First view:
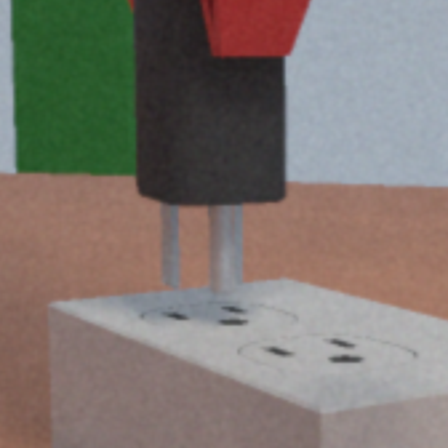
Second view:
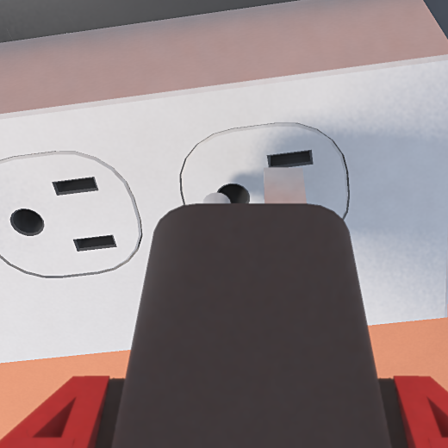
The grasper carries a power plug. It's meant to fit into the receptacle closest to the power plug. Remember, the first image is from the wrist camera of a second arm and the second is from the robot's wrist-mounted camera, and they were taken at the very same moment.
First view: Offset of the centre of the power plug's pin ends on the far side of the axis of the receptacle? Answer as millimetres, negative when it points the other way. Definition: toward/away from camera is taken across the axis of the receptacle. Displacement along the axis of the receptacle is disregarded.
-3.1

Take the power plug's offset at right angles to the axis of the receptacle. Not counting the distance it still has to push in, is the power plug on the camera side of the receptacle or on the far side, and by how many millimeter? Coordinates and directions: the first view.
On the camera side, 3.1 mm.

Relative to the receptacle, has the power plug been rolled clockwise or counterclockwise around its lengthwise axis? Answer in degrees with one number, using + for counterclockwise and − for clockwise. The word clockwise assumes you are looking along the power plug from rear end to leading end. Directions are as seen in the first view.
-8.1

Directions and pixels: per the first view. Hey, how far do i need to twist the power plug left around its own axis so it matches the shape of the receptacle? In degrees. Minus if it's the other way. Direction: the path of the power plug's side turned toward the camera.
-8.1

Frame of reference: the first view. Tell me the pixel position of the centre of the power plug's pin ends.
[211, 288]

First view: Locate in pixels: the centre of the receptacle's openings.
[218, 317]

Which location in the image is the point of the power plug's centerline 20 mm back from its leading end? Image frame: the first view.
[210, 182]

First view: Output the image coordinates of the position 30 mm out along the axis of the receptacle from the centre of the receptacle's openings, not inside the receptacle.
[216, 160]

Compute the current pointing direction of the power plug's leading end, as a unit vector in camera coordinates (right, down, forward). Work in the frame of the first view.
[0.01, 0.99, 0.14]

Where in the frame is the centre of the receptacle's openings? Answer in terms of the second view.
[265, 194]

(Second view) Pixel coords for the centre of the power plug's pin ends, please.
[251, 202]

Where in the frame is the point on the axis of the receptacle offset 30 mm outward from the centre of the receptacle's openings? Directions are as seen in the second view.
[268, 307]

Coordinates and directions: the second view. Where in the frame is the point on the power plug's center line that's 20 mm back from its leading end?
[251, 278]

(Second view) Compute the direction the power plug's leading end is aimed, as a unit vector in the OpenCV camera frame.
[0.00, -0.59, 0.81]

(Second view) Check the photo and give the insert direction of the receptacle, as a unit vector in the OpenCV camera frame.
[0.00, -0.59, 0.81]

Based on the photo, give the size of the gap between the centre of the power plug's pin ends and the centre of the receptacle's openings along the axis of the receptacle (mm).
6.2

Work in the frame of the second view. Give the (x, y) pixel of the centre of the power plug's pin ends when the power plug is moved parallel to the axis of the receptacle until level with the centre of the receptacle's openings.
[251, 183]

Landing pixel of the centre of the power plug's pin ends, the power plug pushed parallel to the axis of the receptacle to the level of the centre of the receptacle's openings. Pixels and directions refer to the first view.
[211, 320]

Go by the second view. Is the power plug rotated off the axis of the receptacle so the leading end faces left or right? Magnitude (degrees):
0.0°
